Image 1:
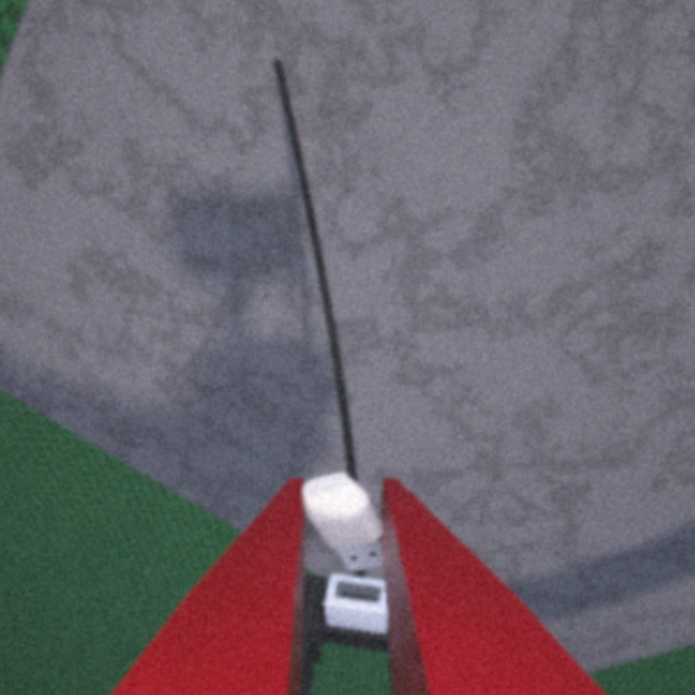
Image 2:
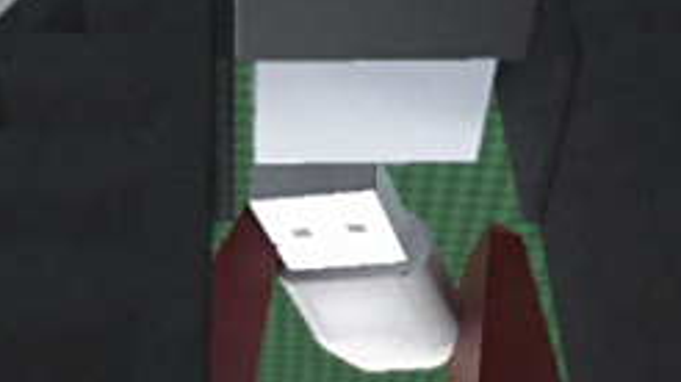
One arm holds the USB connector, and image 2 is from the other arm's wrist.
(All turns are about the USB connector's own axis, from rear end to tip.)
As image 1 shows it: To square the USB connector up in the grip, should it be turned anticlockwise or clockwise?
Anticlockwise

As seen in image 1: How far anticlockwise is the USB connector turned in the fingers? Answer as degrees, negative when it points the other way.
-4
